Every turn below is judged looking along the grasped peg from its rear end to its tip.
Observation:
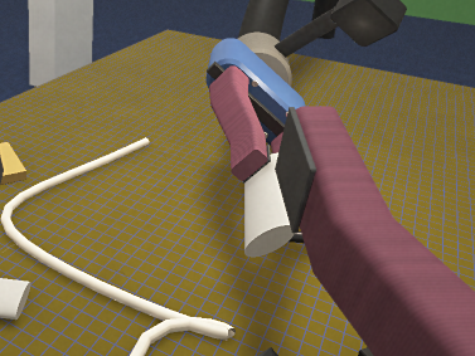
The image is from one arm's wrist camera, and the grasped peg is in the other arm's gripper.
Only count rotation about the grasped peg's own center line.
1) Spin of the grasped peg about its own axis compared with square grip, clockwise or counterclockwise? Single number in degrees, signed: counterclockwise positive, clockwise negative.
8
